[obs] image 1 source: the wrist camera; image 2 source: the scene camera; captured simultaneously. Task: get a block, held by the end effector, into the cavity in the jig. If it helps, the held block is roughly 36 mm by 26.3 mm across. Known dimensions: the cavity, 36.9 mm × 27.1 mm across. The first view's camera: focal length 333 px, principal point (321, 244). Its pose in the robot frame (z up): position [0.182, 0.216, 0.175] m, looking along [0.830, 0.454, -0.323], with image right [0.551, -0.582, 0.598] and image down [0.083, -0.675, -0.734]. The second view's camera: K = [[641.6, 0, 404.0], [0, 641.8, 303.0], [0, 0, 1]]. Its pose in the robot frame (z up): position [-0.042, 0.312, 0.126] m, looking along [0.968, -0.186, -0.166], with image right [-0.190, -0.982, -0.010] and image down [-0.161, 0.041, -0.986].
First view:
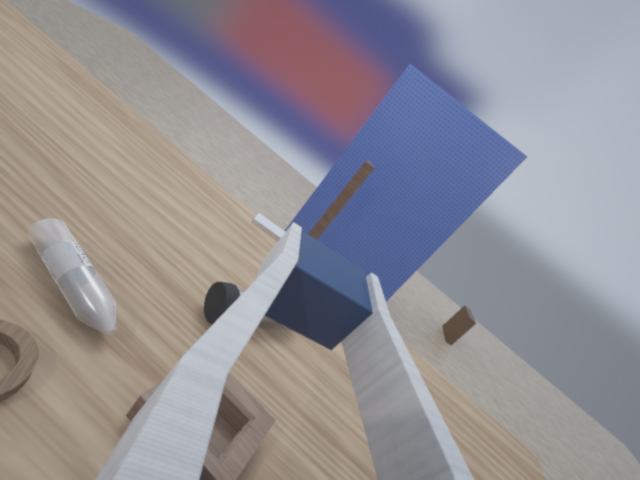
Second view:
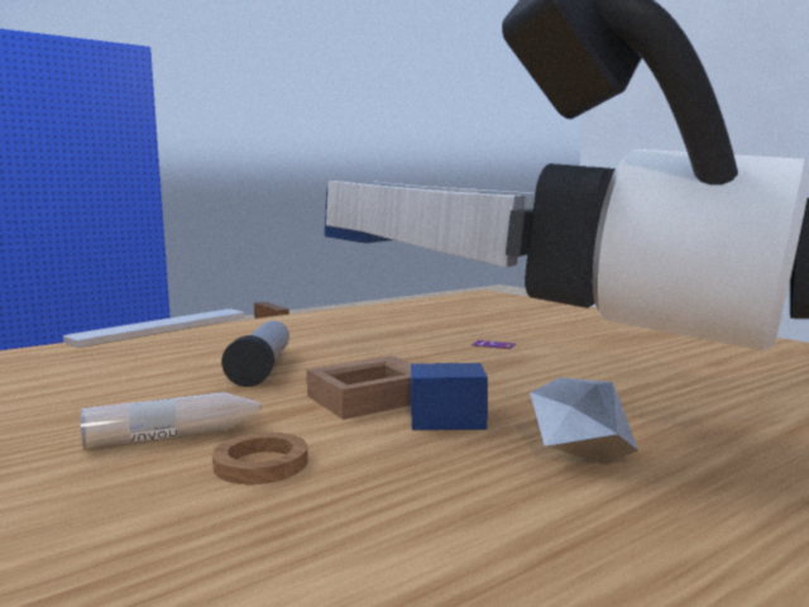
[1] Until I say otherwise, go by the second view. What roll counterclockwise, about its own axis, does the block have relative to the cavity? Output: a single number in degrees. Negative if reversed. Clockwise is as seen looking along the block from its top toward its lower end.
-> 27.6

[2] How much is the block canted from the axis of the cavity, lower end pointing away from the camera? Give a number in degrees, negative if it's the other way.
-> 3.4

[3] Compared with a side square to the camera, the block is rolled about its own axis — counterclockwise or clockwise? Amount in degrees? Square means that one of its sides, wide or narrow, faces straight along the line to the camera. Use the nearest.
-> Clockwise, 34.2°

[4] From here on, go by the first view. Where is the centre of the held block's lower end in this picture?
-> (296, 308)

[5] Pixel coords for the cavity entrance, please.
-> (211, 408)

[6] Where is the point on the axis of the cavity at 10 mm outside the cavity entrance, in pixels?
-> (221, 396)

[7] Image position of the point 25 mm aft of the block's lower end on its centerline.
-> (332, 270)

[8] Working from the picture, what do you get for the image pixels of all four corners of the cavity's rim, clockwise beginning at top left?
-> (164, 397), (203, 367), (251, 418), (220, 457)

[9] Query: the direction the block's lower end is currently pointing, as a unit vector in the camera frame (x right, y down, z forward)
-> [-0.60, 0.68, 0.42]

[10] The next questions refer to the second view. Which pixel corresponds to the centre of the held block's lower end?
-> (365, 238)

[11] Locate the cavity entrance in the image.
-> (368, 372)

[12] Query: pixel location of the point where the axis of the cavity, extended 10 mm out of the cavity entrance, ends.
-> (367, 354)

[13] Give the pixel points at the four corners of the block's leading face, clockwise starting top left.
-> (325, 237), (364, 233), (402, 239), (366, 243)

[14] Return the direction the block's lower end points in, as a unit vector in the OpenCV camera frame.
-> [-0.08, 0.97, 0.22]

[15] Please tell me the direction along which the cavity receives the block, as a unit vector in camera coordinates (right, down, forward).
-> [0.01, 0.99, 0.17]

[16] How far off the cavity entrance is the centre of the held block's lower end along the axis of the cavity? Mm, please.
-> 72.8 mm

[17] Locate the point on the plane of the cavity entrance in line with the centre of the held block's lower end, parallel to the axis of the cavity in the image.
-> (367, 371)

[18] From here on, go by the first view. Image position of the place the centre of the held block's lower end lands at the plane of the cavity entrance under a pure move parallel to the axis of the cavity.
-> (211, 407)
